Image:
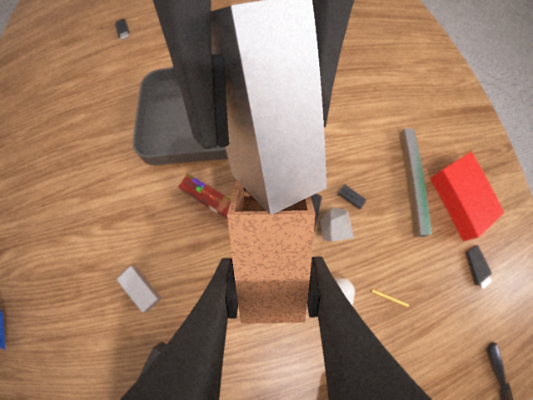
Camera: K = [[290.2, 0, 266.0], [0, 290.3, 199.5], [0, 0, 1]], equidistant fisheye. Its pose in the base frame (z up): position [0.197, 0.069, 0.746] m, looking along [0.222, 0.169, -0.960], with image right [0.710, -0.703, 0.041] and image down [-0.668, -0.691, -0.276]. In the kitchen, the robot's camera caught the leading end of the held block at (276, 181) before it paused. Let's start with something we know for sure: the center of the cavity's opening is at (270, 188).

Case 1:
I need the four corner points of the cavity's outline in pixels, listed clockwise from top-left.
(242, 172), (298, 171), (307, 210), (234, 211)

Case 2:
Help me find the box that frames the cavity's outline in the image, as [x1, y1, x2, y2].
[234, 171, 307, 211]

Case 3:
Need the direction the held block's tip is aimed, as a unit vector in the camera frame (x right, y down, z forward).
[0.15, 0.78, 0.60]

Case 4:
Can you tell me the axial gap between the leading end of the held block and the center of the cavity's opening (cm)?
0.23 cm

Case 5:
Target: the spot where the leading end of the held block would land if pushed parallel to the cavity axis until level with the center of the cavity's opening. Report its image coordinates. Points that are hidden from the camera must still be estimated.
(276, 189)

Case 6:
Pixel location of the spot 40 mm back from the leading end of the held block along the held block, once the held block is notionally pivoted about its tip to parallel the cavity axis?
(273, 9)

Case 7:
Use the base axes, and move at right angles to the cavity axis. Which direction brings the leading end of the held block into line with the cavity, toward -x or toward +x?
-x

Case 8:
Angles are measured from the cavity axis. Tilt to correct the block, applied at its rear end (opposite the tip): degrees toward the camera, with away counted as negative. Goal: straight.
-9°

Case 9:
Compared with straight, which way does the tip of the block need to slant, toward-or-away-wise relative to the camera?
Toward the camera

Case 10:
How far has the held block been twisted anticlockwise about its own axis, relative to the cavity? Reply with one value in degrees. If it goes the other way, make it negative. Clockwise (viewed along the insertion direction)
29

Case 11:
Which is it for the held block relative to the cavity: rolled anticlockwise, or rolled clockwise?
anticlockwise

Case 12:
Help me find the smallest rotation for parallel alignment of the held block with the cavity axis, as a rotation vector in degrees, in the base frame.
[-3, 10, -6]

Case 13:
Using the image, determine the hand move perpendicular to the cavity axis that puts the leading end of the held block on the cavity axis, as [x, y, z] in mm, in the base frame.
[-0.8, 1.1, -0.3]

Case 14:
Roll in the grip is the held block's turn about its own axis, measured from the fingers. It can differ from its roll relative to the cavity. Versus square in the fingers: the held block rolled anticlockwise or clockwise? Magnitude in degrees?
anticlockwise, 2°

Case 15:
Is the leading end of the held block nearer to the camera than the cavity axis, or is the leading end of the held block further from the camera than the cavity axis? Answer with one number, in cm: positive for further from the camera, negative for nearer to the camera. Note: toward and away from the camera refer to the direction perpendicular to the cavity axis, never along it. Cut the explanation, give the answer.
-0.03

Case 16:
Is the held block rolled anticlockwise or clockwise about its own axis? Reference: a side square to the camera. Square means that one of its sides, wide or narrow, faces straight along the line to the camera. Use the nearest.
anticlockwise
